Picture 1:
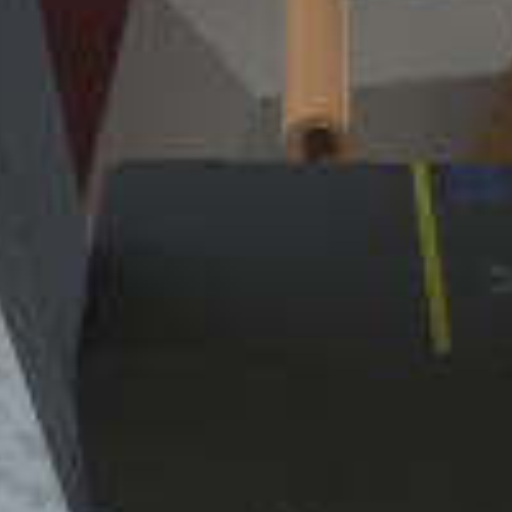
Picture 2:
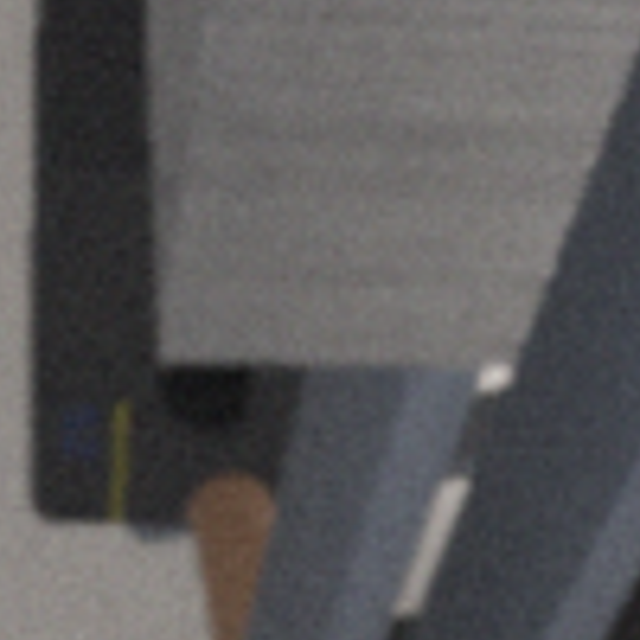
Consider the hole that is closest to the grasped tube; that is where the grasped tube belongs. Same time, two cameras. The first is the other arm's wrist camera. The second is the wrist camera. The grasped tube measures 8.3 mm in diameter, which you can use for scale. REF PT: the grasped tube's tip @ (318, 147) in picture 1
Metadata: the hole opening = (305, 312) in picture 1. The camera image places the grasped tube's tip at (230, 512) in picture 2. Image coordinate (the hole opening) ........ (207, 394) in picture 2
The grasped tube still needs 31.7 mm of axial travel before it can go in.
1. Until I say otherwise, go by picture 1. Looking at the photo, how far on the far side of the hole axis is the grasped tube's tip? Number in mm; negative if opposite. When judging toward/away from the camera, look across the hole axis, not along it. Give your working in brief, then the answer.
Picture 1: tip at (318, 147), hole at (305, 312)
Picture 2: tip at (230, 512), hole at (207, 394)
Let g be the gap along the axis, d the offset away from picture 1's camera, and s the offset to the right in picture 1
s ≈ 1.9 mm
In picture 1 it looks 18.7 mm out along the axis: 0.6 g - 0.8 d + 0.01 s = 18.7
In picture 2 it looks 0.0 mm across the axis (right is positive): -0.96 d + 0.29 s = 0.0
Solving: g = 31.9 mm, d = 0.6 mm
So: 0.6
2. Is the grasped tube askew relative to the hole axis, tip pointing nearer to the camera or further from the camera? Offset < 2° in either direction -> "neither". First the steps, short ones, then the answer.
Tip at (318, 147)
30 mm back along its center line: (315, 23)
If it were straight, that would be at (313, 23)
The difference has a component of 0.7 px nearer to the camera
At about 7.26 px/mm, that's 0.7 / 7.26 = 0.1 mm
Its tail end leans asin(0.1 / 30) = 0° that way
So: neither
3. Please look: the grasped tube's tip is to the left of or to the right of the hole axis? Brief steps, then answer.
Tip at (318, 147), hole at (305, 312)
Gap along the axis ≈ 31.7 mm
Pushed straight in, it lands at (325, 317)
Its miss has a component of 19.7 px to the right
Scale that way ≈ 10.21 px/mm
Offset = 19.7 / 10.21 = 1.9 mm
So: right
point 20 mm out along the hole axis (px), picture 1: (302, 200)
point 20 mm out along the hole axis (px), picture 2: (223, 475)
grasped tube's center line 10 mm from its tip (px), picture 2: (240, 560)
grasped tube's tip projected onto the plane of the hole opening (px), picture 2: (204, 378)
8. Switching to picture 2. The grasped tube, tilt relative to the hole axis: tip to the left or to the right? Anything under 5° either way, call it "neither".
neither
